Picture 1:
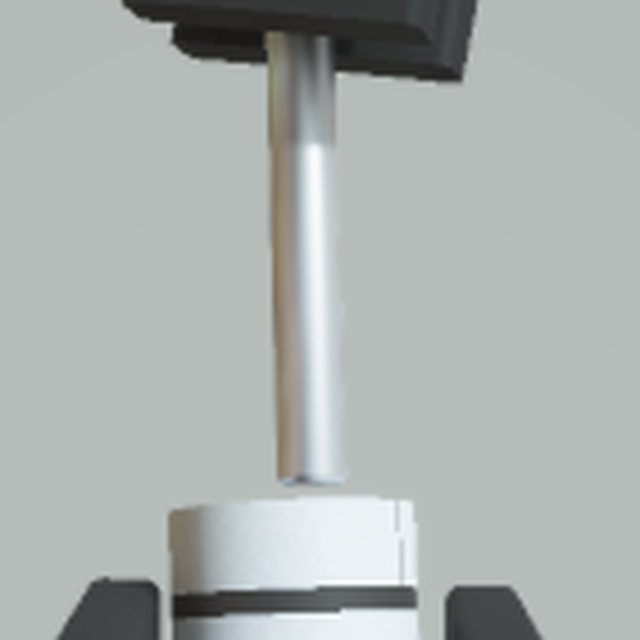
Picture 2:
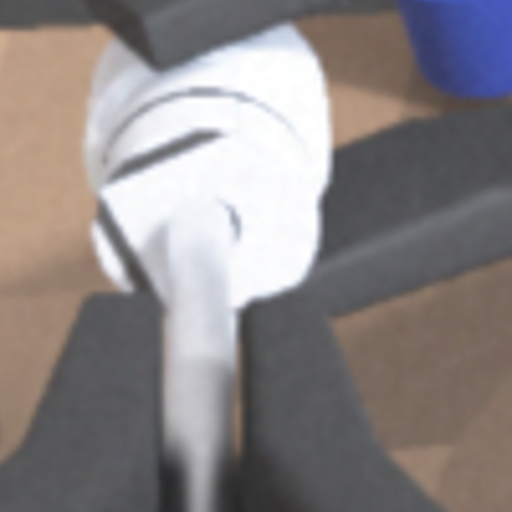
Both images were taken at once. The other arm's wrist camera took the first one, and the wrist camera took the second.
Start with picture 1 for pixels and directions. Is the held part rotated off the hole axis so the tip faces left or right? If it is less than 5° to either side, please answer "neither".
neither
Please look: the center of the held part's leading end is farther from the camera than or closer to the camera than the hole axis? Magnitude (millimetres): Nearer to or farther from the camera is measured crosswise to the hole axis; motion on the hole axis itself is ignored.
0.1 mm farther
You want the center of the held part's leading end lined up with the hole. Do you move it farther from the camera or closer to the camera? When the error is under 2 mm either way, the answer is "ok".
ok
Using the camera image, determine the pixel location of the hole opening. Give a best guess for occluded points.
(290, 509)
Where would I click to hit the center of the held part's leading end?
(311, 483)
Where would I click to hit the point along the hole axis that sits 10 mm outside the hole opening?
(285, 370)
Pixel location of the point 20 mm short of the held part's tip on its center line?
(304, 209)
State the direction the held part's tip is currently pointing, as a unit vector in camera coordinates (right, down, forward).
[0.03, 1.00, -0.06]
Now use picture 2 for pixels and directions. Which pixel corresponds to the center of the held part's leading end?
(199, 222)
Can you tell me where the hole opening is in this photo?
(206, 228)
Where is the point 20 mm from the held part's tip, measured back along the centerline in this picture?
(199, 354)
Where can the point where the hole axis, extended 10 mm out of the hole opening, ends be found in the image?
(205, 291)
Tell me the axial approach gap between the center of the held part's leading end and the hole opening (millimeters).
1.8
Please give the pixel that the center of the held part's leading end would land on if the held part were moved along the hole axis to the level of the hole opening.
(199, 211)
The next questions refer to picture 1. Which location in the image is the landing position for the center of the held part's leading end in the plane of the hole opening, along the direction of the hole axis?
(312, 508)
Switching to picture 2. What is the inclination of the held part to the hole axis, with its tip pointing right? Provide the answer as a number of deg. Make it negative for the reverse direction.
0
